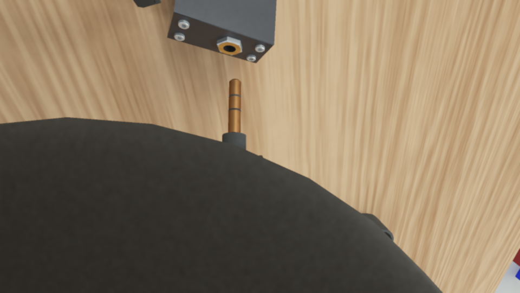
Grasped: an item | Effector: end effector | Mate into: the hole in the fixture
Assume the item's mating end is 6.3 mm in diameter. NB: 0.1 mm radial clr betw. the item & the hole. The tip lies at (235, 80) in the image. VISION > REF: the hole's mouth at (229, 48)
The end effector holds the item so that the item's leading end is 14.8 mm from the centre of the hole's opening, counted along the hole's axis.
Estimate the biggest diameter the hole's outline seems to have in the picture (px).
13 px
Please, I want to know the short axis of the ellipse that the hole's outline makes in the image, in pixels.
7 px
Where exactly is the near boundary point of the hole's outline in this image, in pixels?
(229, 45)
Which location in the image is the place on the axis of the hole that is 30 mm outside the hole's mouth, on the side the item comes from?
(224, 103)
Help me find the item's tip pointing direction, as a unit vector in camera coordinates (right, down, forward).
[0.00, -0.97, 0.24]
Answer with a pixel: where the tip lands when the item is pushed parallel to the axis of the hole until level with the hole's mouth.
(237, 55)
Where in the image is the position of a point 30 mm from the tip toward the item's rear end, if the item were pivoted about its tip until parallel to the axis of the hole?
(230, 135)
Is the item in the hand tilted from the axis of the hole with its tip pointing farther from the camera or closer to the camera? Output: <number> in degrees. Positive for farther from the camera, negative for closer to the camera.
2
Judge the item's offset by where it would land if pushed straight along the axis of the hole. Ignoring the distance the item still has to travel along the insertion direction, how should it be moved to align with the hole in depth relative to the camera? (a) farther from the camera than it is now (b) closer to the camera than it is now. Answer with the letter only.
b
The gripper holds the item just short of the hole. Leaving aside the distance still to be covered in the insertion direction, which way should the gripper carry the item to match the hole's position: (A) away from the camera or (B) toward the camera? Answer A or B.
B
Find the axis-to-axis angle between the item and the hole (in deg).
4 degrees
